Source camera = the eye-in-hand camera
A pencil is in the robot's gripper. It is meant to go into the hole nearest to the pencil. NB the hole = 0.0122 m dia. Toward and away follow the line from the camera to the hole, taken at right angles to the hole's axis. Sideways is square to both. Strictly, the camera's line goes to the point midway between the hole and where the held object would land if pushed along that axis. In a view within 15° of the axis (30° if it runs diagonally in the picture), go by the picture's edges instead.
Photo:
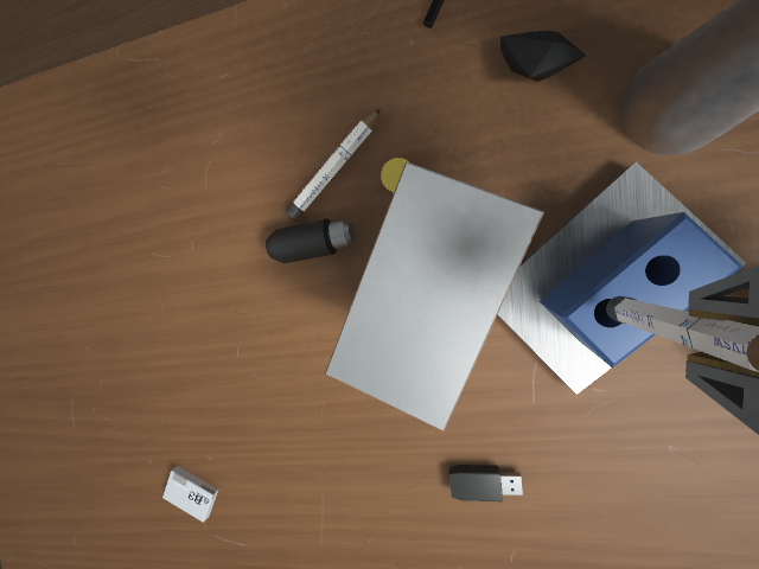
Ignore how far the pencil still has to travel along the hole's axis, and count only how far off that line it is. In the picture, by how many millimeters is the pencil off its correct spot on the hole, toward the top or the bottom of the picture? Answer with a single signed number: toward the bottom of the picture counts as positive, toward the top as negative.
-3.1 mm
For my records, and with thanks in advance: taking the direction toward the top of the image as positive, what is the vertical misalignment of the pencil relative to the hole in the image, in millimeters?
+3.1 mm
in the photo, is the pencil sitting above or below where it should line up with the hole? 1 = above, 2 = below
1
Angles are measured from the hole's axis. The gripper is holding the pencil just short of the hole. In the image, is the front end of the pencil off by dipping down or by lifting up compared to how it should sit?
down
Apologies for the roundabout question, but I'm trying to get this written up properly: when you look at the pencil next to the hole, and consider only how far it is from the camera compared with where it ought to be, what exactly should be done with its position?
Move it farther from the camera
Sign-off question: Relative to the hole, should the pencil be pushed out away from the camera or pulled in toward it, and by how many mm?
Out away from the camera, 2.1 mm
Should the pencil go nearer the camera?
No
